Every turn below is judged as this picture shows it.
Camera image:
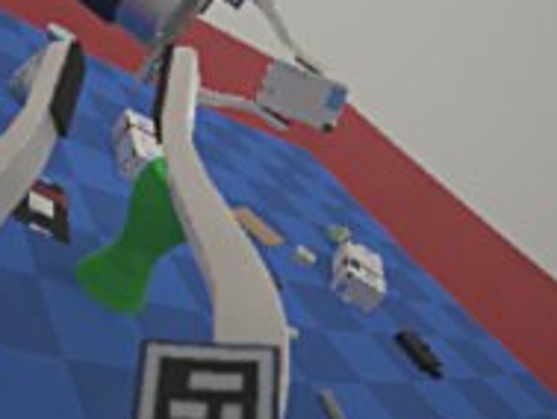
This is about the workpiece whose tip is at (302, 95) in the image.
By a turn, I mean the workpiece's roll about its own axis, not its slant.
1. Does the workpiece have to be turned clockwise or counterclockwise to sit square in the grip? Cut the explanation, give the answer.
Clockwise
